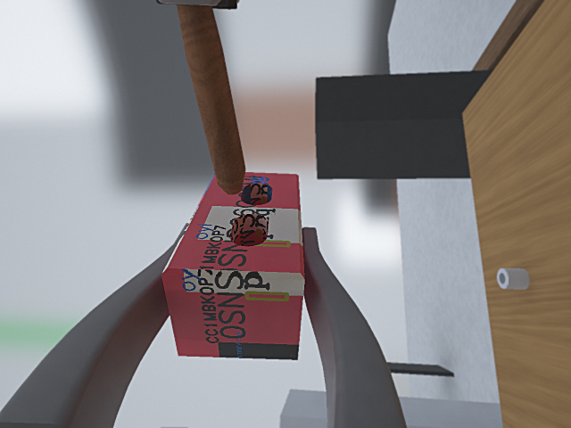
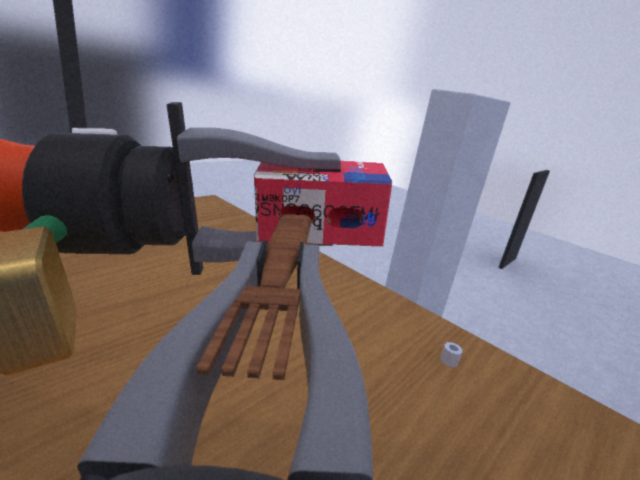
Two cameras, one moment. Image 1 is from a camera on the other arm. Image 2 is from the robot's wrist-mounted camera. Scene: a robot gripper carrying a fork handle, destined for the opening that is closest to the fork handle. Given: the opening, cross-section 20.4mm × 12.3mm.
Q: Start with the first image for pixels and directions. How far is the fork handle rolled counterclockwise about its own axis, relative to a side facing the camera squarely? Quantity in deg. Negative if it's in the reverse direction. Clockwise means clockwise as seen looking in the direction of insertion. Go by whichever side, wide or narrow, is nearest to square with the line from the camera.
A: -14
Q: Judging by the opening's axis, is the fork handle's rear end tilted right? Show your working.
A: Leading end at [234, 187]
30 mm back along its center line: [213, 88]
If it were straight, that would be at [230, 87]
The difference has a component of 16.9 px left
At about 3.77 px/mm, that's 16.9 / 3.77 = 4.5 mm
Its rear end leans asin(4.5 / 30) = 9° that way, so its leading end points right
=> No
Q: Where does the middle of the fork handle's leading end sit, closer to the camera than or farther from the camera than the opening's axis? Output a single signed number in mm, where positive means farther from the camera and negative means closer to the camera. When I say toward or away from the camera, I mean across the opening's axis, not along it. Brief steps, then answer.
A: The first image: leading end at [234, 187], opening at [250, 228]
The second image: leading end at [296, 219], opening at [296, 216]
Let g be the gap along the axis, d the offset away from the first image's camera, and s the offset to the right in the first image
s ≈ -4.4 mm
In the first image it looks 13.2 mm out along the axis: 0.84 g + 0.54 d + 0.01 s = 13.2
In the second image it looks 0.2 mm across the axis (right is positive): 0.96 d + 0.28 s = 0.2
Solving: g = 14.8 mm, d = 1.5 mm
=> 1.5
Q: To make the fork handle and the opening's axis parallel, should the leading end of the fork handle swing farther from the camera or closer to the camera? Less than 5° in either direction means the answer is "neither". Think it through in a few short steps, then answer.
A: Leading end at [234, 187]
30 mm back along its center line: [213, 88]
If it were straight, that would be at [230, 87]
The difference has a component of 0.3 px closer to the camera
At about 0.62 px/mm, that's 0.3 / 0.62 = 0.5 mm
Its rear end leans asin(0.5 / 30) = 1° that way, so its leading end points farther from the camera
=> neither
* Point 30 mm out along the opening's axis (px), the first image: [247, 142]
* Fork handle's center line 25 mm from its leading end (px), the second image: [290, 235]
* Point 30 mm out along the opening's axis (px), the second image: [292, 241]
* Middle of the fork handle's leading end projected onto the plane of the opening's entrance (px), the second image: [298, 208]
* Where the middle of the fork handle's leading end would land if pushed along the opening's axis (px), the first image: [236, 227]
